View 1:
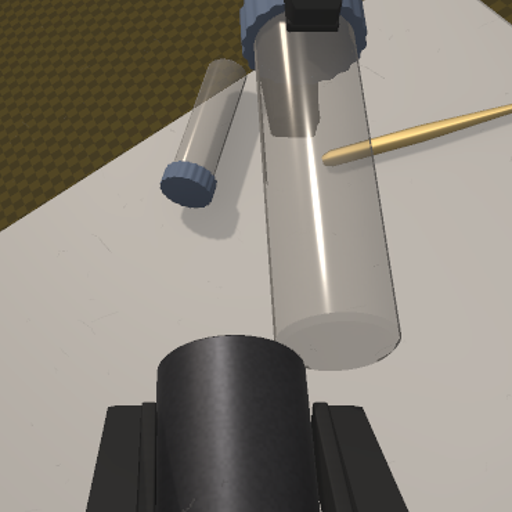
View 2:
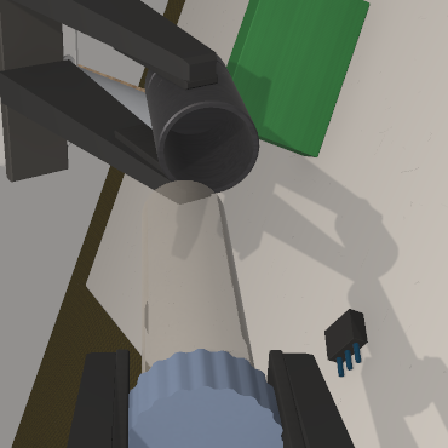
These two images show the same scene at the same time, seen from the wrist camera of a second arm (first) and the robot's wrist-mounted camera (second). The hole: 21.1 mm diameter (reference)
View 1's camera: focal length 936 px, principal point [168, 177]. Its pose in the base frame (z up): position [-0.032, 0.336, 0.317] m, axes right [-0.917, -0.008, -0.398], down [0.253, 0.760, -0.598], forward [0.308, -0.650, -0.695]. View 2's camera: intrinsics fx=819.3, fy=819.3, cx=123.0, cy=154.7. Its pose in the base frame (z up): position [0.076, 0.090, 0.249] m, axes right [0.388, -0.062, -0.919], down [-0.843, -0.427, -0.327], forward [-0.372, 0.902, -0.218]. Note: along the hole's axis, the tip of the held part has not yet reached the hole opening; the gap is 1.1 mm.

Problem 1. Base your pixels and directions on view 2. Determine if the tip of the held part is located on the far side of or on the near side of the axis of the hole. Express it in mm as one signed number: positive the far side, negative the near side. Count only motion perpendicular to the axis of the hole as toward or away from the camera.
14.6
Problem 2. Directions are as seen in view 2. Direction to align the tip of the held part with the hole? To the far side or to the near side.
near side
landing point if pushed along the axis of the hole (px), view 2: [182, 213]
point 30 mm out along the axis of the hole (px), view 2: [229, 211]
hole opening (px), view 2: [208, 149]
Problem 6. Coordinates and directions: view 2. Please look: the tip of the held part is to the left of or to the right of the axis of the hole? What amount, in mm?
left, 9.9 mm
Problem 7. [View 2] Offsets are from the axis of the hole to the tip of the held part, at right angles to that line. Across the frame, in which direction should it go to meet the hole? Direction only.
right
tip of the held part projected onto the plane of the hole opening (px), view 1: [338, 353]
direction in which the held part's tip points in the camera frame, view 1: [0.00, 0.81, -0.59]
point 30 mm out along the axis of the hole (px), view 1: [223, 222]
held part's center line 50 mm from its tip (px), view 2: [195, 348]
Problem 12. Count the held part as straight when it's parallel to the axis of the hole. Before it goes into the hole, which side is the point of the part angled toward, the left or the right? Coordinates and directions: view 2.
It's angled toward the right.
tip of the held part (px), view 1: [338, 347]
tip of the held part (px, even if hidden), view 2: [183, 215]
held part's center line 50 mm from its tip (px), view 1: [311, 105]
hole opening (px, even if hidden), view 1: [230, 370]
